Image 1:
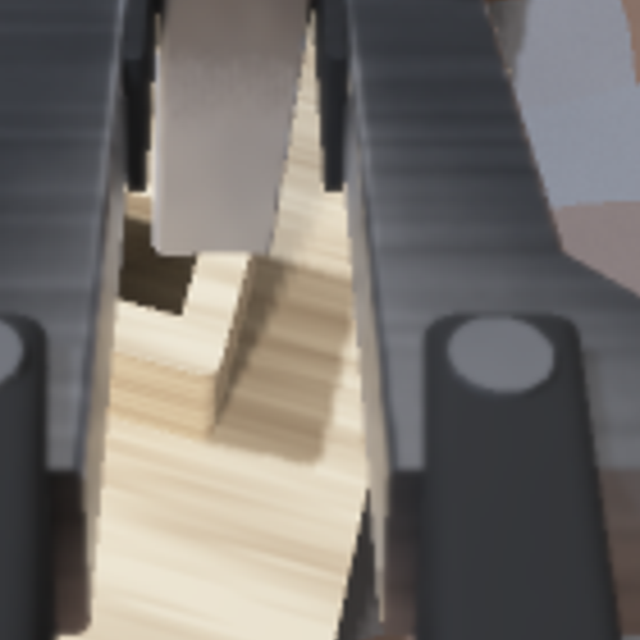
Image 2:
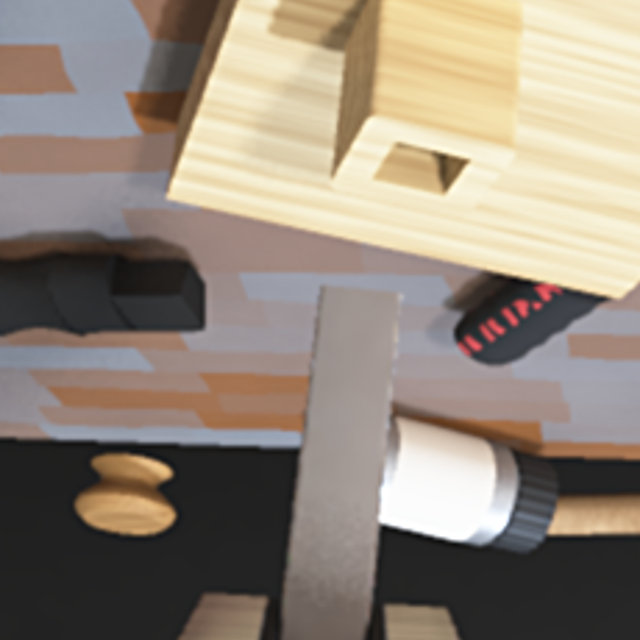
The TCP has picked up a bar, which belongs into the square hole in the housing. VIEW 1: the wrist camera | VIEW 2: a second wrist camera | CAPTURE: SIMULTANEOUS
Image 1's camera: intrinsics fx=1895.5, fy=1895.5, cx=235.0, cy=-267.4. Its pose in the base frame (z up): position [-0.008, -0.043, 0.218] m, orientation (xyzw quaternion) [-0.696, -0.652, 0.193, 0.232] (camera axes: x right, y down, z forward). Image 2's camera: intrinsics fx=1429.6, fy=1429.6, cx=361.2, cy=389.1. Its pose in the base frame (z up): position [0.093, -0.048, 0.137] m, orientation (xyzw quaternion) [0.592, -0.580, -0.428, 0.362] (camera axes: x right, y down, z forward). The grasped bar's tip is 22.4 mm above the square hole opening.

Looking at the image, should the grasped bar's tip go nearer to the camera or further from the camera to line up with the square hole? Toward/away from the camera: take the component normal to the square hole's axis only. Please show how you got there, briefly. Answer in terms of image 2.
Image 2: tip at (360, 306), square hole at (420, 169)
Image 1: tip at (212, 197), square hole at (143, 250)
Let g be the gap along the axis, d the offset away from image 2's camera, and s the offset to the right in image 2
s ≈ -6.1 mm
In image 2 it looks 17.4 mm out along the axis: 0.86 g + 0.51 d + 0.01 s = 17.4
In image 1 it looks 4.2 mm out along the axis: 0.34 g + 0.94 d + 0.03 s = 4.2
Solving: g = 22.3 mm, d = -3.4 mm
So: Further

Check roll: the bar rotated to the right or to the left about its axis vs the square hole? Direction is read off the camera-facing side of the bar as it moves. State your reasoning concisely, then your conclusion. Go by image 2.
Across its tip, its midline runs from (320, 302) to (400, 310)
Matched to the square hole, that would run from (322, 297) to (398, 314)
So it's rolled about 16° to the left
So: Left
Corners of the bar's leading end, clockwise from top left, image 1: (154, 143), (268, 142), (272, 254), (154, 255)
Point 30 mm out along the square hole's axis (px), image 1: (141, 124)
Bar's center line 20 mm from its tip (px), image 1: (221, 100)
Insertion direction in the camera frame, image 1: [-0.03, 0.57, 0.82]
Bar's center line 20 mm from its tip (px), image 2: (344, 457)
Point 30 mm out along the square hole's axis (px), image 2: (403, 377)
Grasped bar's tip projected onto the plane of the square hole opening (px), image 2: (375, 151)
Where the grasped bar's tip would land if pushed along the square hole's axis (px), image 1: (206, 285)
